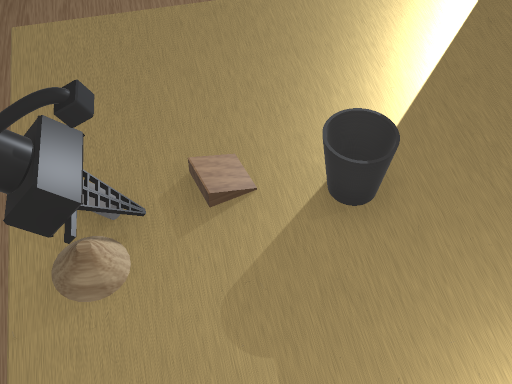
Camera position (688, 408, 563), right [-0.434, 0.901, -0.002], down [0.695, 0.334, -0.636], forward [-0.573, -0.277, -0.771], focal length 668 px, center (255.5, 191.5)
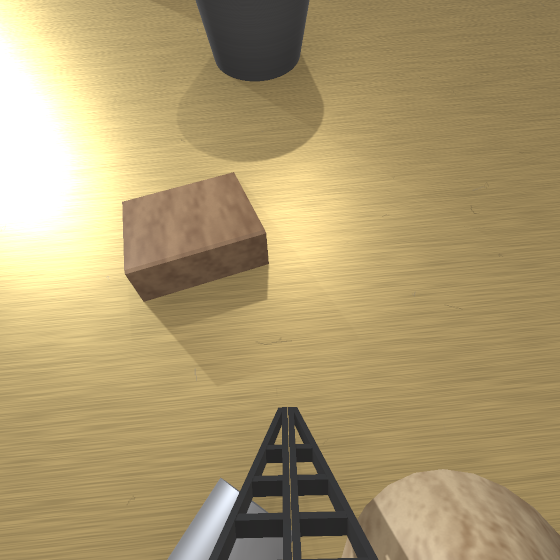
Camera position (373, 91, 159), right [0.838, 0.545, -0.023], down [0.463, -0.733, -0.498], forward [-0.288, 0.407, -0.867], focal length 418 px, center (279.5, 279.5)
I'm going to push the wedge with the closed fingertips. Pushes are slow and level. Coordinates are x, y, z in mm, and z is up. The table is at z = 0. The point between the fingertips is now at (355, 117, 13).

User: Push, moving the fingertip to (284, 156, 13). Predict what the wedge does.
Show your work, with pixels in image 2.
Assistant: The push goes from (287, 413) to (198, 242).
In image 2, it goes mostly up.
The center of mass is at (193, 235). Projected to the push's height, it's at (191, 228).
The push's line passes through the center of mass.
Pushing up, through the center of mass, slides it with almost no turn.
Answer: It slides along with almost no turn.
